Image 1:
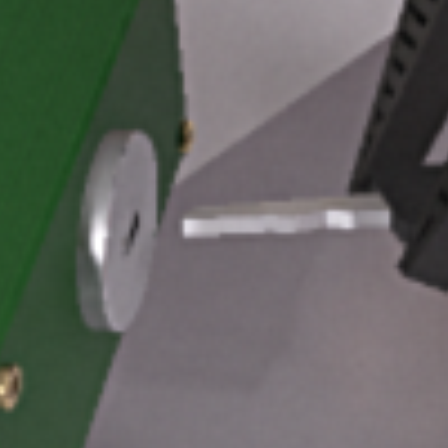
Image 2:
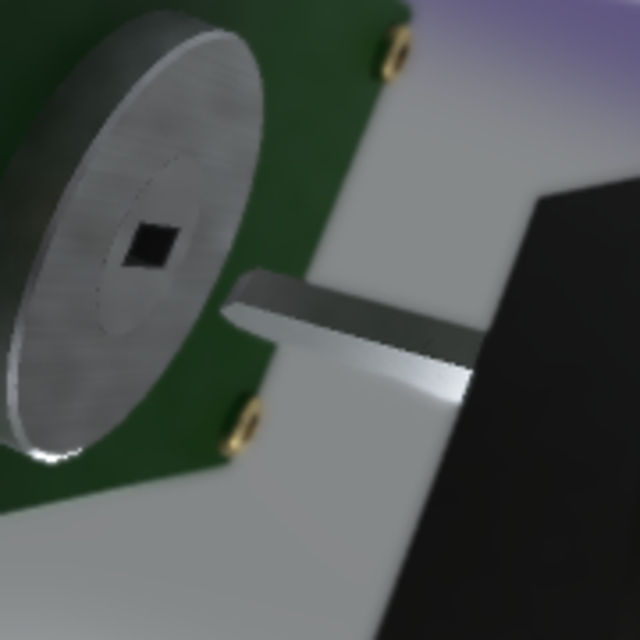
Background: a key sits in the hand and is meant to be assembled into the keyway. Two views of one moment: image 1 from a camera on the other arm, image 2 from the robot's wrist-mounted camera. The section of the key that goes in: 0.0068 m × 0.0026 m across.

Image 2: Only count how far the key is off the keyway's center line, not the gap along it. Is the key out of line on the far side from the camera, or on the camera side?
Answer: On the camera side, 1.4 mm.
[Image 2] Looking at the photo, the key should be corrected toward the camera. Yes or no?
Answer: No
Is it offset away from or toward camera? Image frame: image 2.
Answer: Toward
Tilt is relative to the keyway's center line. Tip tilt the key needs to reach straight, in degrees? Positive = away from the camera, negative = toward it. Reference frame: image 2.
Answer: -22°
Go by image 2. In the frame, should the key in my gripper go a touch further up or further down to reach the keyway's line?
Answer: up
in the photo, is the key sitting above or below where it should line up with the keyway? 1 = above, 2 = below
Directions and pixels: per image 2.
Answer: 2
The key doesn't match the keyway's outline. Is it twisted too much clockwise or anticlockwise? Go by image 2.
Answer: clockwise
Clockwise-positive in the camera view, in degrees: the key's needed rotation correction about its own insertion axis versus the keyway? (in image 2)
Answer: -23°
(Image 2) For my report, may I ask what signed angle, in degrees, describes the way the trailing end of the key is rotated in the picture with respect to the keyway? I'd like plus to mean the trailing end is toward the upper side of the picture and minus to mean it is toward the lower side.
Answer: +5°
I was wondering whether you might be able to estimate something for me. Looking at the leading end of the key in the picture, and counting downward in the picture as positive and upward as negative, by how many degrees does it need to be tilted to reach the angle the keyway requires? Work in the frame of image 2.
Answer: -5°
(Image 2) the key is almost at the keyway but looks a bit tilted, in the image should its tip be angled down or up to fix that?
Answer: its tip should be angled up.
